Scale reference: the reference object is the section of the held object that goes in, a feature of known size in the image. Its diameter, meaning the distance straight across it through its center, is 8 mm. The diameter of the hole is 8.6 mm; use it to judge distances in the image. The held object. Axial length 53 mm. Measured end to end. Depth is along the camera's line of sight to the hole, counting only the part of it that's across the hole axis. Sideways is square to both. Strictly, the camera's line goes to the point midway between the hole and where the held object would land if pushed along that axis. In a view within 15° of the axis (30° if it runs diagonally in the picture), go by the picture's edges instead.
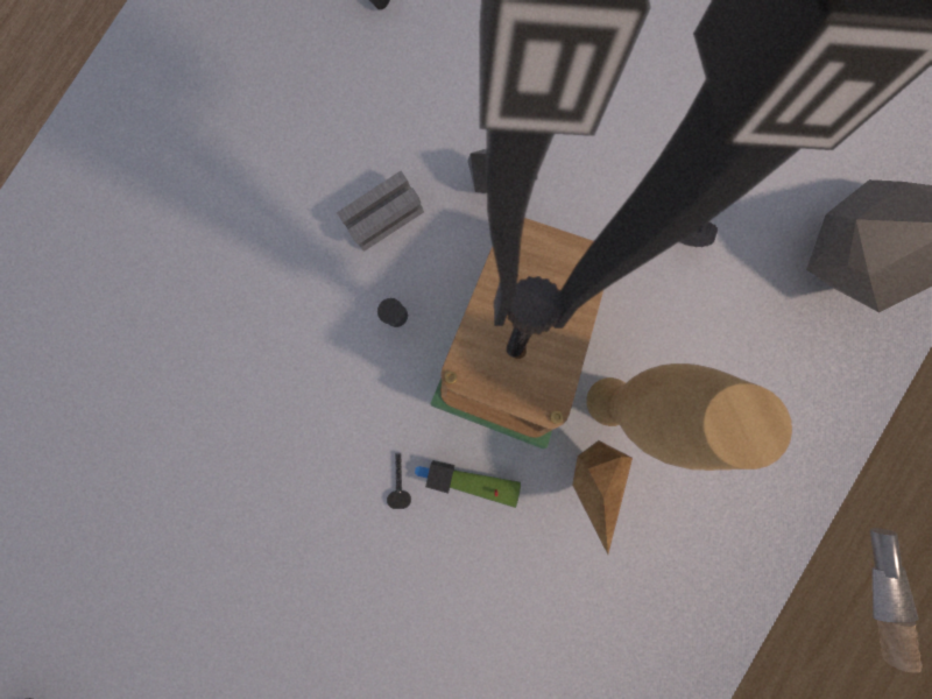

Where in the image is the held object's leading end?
[514, 349]
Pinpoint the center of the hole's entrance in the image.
[517, 350]
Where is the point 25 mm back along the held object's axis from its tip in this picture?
[522, 330]
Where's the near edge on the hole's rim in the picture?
[513, 357]
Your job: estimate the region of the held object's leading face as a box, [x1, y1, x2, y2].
[506, 342, 522, 357]
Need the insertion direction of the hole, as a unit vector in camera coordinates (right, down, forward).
[-0.05, 0.34, 0.94]
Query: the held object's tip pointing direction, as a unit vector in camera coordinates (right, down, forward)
[-0.01, 0.31, 0.95]
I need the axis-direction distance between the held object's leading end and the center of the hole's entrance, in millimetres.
0
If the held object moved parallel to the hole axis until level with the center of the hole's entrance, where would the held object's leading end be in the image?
[514, 350]
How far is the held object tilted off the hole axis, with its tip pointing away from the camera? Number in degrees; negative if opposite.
+3
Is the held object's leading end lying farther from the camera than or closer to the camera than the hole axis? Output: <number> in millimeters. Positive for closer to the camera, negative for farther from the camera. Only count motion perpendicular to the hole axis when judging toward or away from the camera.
+1
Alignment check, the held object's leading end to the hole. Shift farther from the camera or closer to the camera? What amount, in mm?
1 mm farther
